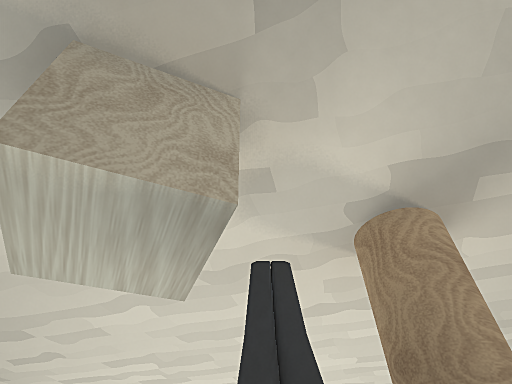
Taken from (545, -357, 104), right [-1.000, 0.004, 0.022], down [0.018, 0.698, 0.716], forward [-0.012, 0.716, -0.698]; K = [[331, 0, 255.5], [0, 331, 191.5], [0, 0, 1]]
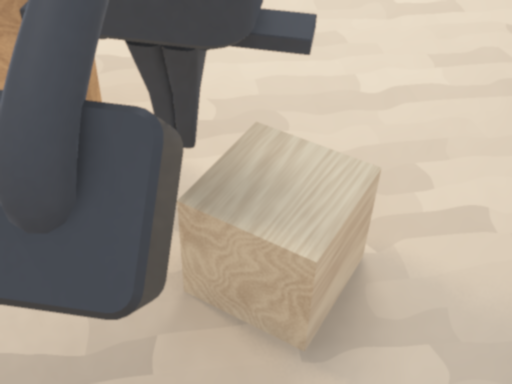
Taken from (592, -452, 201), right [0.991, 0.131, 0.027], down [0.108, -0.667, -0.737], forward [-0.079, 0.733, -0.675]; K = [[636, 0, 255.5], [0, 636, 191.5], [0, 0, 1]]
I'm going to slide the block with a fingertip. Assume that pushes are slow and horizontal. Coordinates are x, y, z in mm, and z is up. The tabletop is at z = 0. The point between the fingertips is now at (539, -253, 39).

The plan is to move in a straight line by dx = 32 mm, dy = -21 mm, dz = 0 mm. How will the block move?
It slides along with almost no turn.
